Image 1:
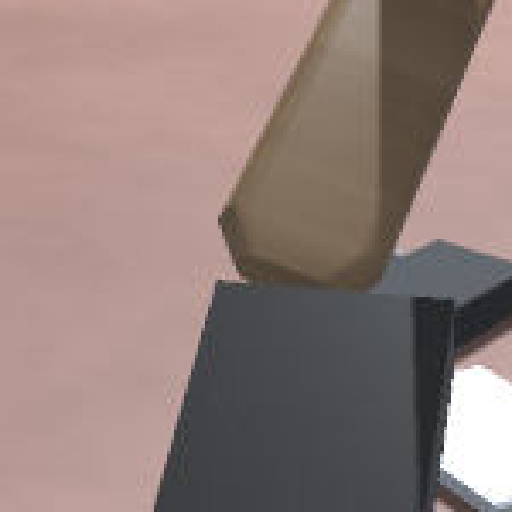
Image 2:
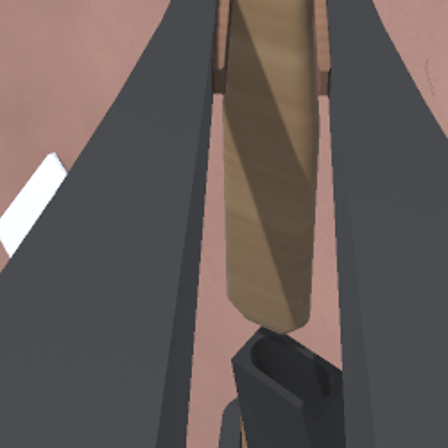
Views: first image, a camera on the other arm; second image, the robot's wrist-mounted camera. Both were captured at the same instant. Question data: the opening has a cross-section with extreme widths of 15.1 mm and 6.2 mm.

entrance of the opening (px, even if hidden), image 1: (336, 331)
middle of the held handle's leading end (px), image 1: (284, 281)
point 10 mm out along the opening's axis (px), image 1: (355, 239)
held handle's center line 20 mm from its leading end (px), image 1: (357, 123)
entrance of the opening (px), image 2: (290, 368)
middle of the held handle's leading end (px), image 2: (267, 318)
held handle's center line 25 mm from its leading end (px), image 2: (269, 210)
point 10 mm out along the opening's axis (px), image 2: (283, 323)
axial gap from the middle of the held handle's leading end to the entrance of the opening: 6.1 mm
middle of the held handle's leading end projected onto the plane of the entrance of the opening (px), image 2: (271, 345)
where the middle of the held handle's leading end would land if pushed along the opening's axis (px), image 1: (271, 338)

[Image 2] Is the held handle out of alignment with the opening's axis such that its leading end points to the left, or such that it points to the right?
left

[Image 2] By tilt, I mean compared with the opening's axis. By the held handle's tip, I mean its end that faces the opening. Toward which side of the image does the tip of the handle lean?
Left

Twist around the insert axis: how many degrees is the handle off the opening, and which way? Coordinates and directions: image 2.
15°, counterclockwise

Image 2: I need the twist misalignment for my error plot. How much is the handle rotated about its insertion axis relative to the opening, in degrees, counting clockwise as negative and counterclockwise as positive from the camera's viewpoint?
15°

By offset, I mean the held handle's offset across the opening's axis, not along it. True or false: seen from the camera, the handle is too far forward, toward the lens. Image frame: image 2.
False

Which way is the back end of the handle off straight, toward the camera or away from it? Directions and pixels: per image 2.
Toward the camera, by 6°.

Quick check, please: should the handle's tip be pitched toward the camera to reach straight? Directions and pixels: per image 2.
Yes
